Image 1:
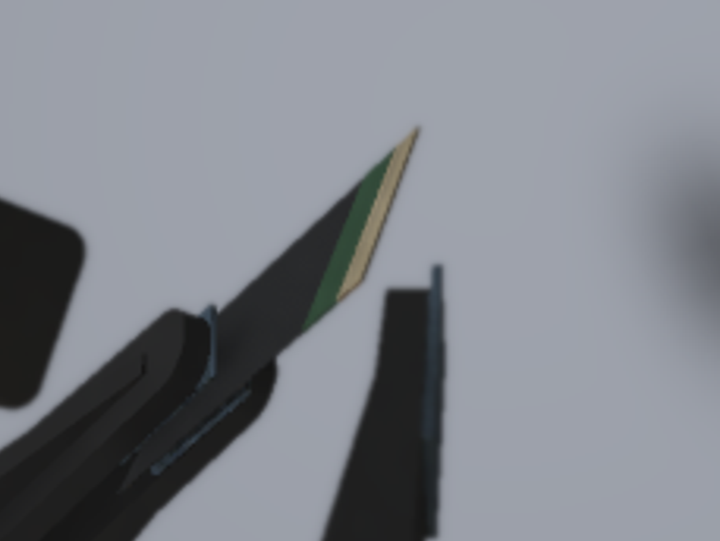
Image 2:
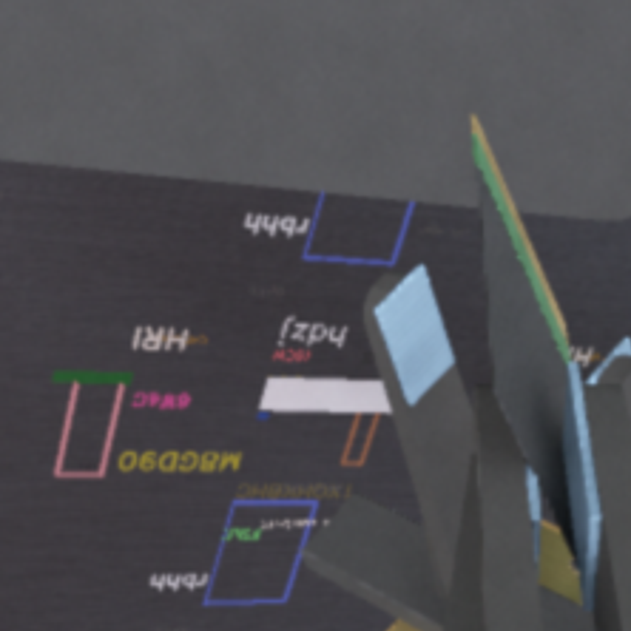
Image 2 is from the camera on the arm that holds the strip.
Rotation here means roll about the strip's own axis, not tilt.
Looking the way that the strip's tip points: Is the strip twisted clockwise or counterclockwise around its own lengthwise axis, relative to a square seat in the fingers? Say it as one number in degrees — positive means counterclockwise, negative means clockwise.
21

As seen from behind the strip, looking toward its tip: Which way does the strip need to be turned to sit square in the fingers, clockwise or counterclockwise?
clockwise

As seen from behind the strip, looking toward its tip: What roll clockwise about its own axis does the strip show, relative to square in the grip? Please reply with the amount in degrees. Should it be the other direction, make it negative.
-21
